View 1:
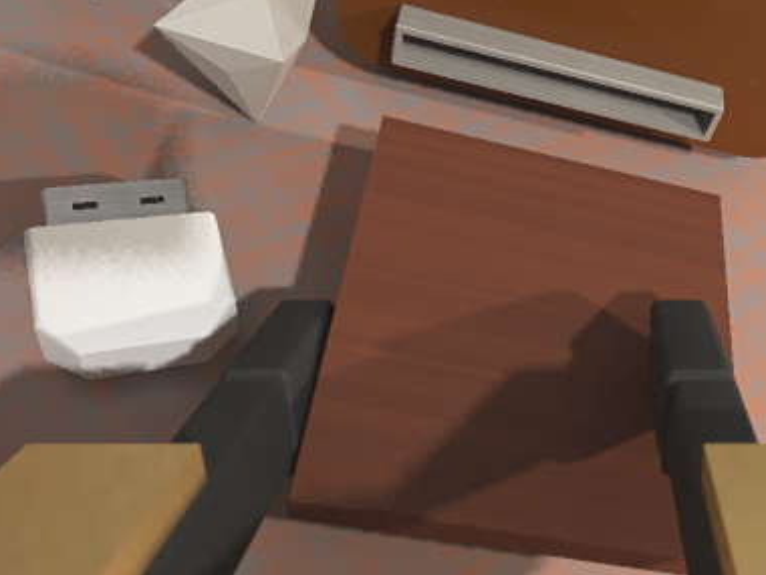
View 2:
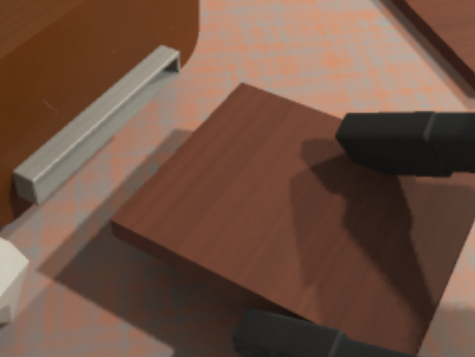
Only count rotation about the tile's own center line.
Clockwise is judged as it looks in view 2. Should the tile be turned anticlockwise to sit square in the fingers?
Yes
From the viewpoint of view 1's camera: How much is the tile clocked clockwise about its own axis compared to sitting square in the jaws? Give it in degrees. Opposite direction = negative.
15.5
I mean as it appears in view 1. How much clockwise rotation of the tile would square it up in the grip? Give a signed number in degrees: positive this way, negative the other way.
-15.5
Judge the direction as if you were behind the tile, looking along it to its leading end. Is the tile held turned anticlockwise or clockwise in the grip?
Clockwise
